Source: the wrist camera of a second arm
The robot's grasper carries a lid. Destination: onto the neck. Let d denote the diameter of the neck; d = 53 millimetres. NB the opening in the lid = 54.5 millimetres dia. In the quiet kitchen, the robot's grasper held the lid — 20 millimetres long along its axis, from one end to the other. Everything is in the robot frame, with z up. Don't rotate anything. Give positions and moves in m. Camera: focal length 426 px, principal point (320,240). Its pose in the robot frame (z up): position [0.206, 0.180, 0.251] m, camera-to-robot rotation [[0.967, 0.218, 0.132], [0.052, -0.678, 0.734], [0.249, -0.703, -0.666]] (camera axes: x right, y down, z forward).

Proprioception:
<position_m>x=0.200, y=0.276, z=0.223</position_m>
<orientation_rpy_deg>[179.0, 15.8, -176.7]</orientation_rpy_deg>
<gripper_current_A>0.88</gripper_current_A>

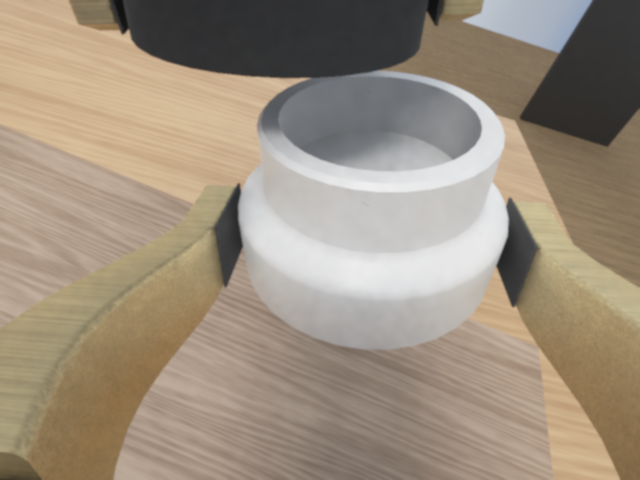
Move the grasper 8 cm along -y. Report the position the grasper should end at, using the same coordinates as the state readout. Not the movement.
x=0.200, y=0.196, z=0.223
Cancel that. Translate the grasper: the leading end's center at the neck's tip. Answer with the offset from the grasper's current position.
x=0.025, y=-0.009, z=-0.008
